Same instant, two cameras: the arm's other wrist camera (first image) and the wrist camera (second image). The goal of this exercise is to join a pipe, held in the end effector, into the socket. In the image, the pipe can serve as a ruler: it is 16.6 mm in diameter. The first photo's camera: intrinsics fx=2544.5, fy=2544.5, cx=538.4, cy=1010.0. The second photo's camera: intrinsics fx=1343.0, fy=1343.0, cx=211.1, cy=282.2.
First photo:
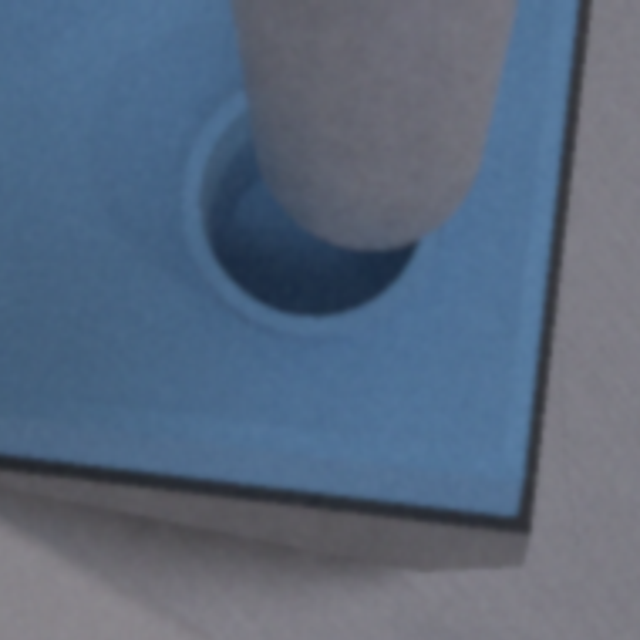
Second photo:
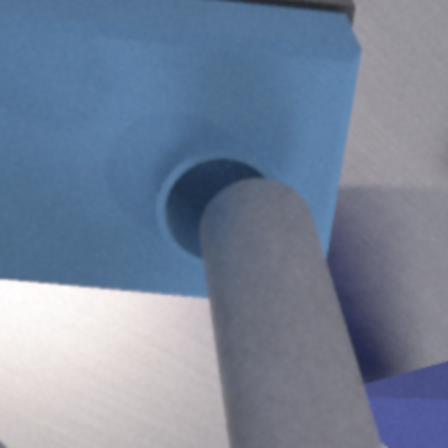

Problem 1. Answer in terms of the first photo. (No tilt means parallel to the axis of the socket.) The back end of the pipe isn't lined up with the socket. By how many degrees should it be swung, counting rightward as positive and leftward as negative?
-2°
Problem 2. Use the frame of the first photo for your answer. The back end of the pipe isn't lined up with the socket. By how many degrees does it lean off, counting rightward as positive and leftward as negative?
+2°
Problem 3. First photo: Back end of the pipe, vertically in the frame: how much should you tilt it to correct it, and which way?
3°, up
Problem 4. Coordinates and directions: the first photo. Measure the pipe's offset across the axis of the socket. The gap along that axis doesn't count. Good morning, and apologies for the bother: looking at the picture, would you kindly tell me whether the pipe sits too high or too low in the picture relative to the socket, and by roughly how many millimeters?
Too high, by 2.1 mm
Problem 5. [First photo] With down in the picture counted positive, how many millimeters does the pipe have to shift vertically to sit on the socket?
2.1 mm
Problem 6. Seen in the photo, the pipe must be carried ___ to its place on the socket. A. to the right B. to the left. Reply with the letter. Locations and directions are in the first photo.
B
